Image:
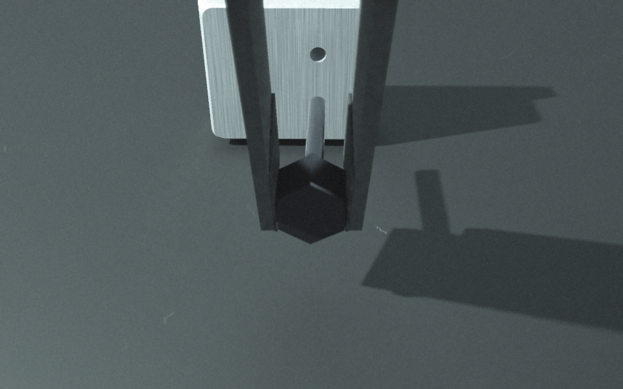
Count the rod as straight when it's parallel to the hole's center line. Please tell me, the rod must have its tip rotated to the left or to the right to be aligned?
To the left.
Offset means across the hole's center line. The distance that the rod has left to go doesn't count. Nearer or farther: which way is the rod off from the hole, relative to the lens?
Farther
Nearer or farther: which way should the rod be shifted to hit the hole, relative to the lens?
Nearer
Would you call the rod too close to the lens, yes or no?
No
